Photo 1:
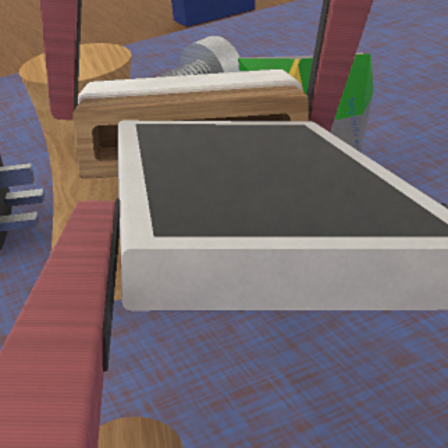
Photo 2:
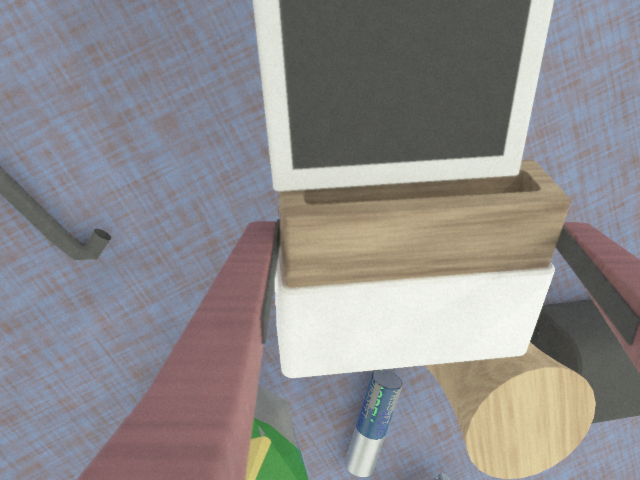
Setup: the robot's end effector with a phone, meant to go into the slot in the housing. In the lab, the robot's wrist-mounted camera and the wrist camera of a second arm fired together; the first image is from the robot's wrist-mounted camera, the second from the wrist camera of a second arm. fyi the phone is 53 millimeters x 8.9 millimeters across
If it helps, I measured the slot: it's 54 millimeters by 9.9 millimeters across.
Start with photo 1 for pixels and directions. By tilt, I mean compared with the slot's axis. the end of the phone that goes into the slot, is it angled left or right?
left

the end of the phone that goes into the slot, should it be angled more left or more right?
right

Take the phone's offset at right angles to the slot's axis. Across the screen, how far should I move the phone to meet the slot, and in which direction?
7 mm to the left

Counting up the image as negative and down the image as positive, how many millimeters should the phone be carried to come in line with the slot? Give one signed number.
+1 mm

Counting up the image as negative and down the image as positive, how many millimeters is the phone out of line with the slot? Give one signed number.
-1 mm

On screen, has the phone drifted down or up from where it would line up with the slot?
Up

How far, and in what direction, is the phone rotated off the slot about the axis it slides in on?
5 degrees clockwise

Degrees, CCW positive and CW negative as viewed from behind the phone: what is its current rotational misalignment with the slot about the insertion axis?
-5°

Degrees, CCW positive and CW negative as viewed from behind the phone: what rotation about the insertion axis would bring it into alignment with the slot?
5°
